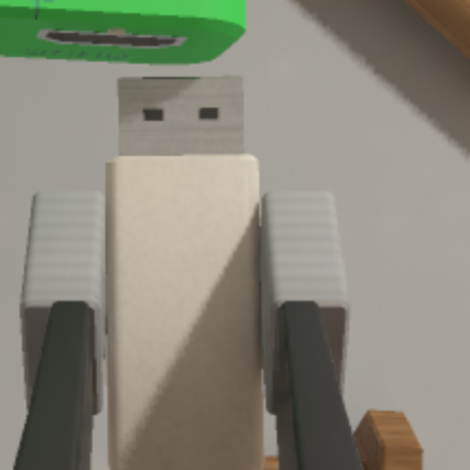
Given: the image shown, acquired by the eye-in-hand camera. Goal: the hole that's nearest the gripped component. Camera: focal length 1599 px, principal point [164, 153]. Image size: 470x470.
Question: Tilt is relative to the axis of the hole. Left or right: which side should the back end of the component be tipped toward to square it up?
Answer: Left
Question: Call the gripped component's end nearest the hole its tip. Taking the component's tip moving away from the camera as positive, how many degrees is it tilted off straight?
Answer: -2°
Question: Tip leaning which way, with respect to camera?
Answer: Toward the camera.
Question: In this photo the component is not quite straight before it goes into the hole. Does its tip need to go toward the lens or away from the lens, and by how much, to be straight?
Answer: Away from the lens, 2°
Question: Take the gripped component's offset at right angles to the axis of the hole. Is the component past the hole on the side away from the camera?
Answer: Yes
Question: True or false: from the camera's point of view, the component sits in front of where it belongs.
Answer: False
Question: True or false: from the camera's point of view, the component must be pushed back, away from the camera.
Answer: False
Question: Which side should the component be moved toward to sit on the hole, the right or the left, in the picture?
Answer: left
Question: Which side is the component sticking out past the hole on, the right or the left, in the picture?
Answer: right
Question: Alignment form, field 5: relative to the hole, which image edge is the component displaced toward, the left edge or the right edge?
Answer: Right edge
